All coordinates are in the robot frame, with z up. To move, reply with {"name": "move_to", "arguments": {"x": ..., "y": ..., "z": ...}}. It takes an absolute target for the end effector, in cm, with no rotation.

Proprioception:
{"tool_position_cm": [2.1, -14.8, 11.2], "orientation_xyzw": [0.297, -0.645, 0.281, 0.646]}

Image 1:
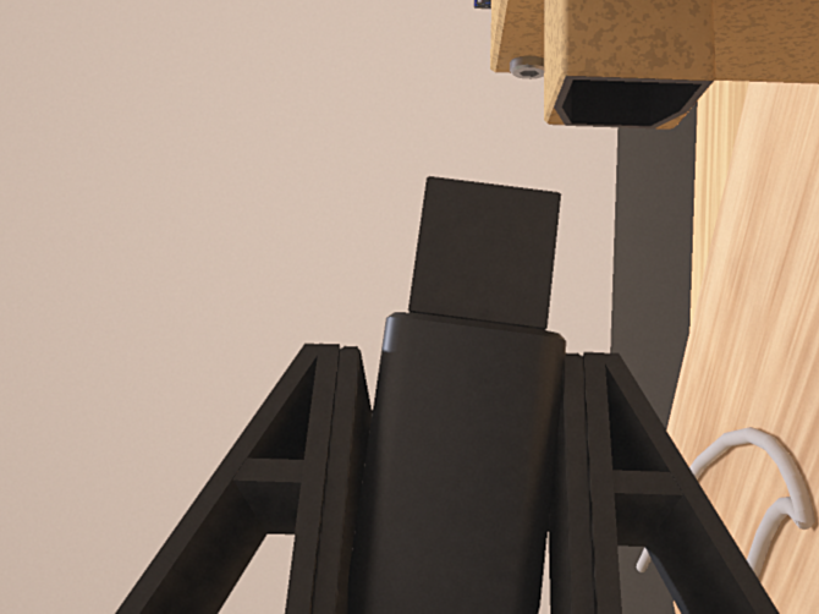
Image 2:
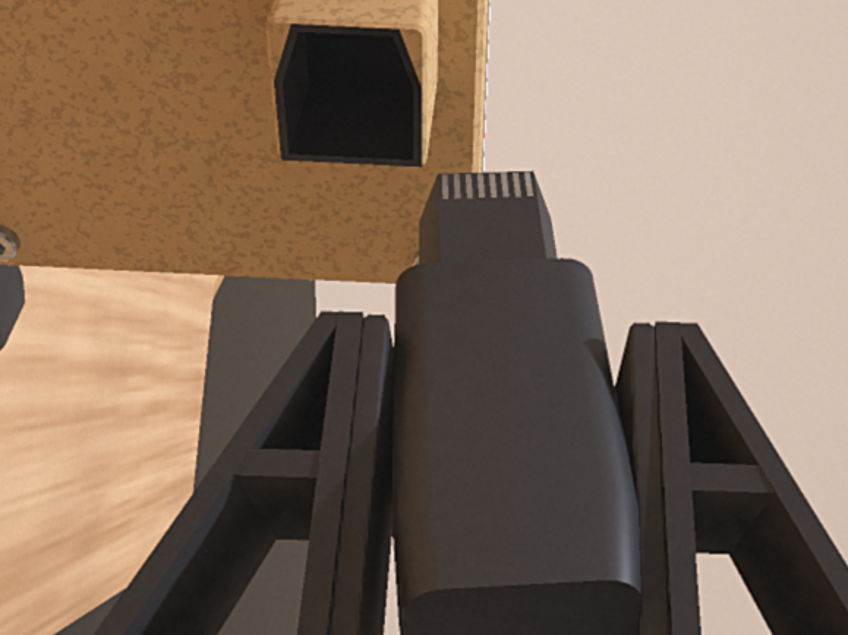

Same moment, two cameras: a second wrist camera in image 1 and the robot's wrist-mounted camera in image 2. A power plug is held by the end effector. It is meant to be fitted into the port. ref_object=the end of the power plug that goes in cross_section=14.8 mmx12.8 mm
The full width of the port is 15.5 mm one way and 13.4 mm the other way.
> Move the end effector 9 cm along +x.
{"name": "move_to", "arguments": {"x": 11.1, "y": -14.8, "z": 11.2}}
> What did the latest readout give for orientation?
[0.297, -0.645, 0.281, 0.646]
